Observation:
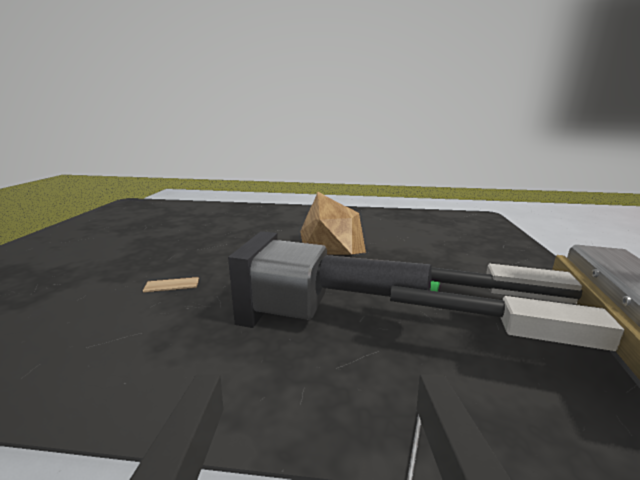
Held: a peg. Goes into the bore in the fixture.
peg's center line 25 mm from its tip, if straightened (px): [360, 276]
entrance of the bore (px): [320, 277]
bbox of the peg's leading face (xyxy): [319, 255, 332, 288]
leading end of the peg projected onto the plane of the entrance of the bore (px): [321, 271]
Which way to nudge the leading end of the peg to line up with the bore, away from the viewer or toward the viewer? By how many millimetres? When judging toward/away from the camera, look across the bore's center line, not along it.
Can't tell exactly from this view: somewhere between 10.0 mm toward and 4.0 mm away. I'd look again from closer, or from another side.
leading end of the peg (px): [326, 271]
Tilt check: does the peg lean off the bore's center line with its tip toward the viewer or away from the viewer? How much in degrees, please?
away, 10°
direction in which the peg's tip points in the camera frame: [-0.91, -0.06, 0.40]
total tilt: 10°
